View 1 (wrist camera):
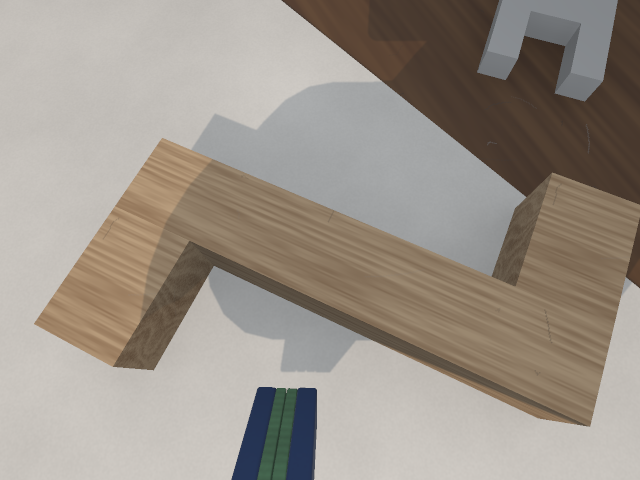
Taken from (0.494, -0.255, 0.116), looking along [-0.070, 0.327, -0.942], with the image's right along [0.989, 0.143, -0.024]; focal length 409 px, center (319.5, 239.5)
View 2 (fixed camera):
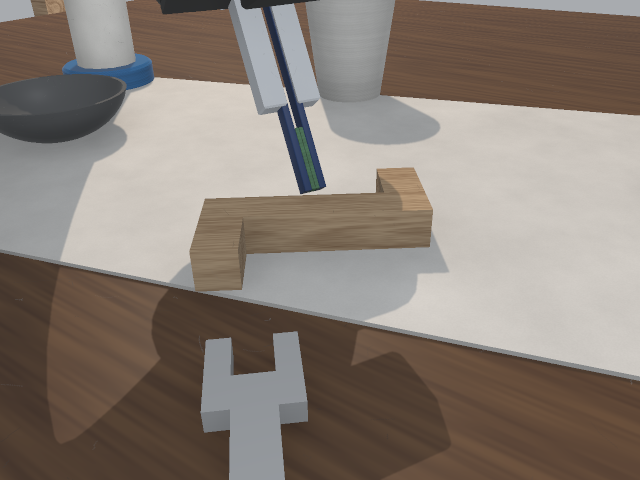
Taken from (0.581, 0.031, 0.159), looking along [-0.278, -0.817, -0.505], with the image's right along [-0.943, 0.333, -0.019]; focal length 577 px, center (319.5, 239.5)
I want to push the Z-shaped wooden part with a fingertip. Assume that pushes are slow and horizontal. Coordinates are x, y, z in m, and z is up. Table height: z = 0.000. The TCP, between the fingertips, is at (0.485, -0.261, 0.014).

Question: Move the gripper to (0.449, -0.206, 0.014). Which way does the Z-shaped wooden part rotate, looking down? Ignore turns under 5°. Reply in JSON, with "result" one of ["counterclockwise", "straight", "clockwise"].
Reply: {"result": "clockwise"}

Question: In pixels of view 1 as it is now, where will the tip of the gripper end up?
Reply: (196, 179)

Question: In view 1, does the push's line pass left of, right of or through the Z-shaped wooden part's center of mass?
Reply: Left of it
